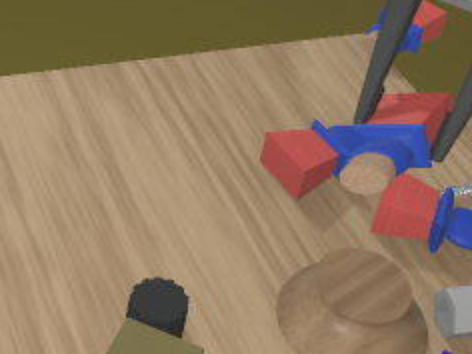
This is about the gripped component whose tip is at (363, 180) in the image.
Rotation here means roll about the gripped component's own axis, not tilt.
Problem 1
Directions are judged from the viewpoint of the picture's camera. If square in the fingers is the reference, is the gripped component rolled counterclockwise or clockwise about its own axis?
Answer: counterclockwise
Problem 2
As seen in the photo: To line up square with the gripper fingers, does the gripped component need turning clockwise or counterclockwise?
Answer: clockwise
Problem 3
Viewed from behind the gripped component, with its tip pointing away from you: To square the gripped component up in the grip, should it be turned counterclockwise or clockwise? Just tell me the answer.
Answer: counterclockwise
